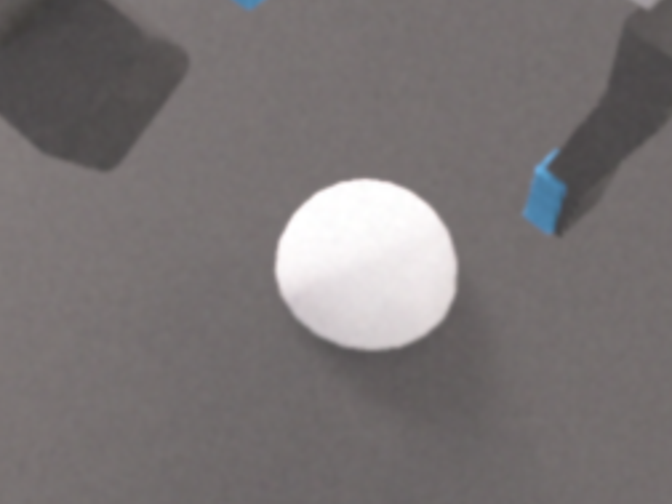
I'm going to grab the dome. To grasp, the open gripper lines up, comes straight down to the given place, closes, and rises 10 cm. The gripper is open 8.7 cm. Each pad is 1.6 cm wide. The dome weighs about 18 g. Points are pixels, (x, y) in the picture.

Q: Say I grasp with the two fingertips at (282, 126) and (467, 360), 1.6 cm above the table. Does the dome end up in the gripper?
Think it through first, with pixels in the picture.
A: Way in: clear.
The fingers overlap it by 0.9 cm from their tips.
They meet a corner or a slope.
That's too steep for friction to hold.
Answer: No
